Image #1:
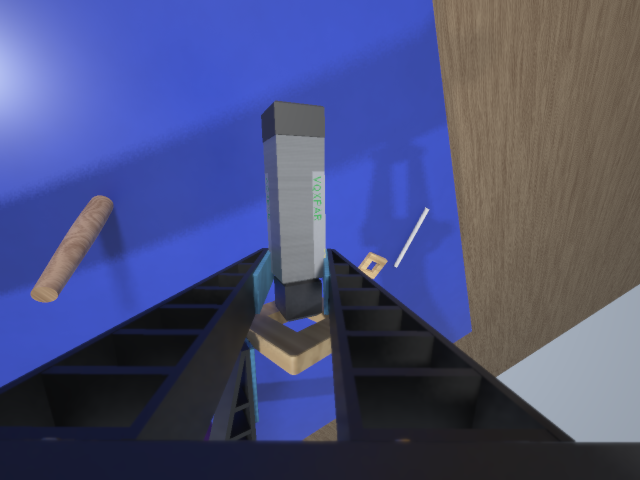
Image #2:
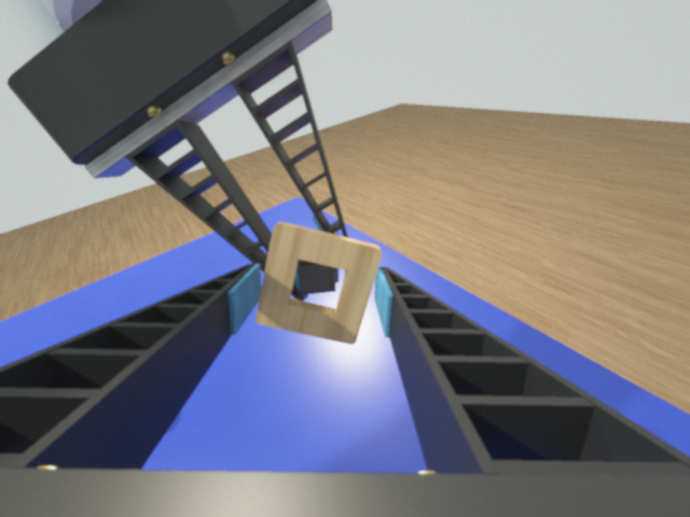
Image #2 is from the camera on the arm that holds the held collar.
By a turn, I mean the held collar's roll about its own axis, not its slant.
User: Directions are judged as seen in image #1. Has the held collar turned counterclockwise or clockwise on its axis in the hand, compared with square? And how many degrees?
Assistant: Counterclockwise, 13°

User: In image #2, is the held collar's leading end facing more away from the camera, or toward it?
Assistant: Away
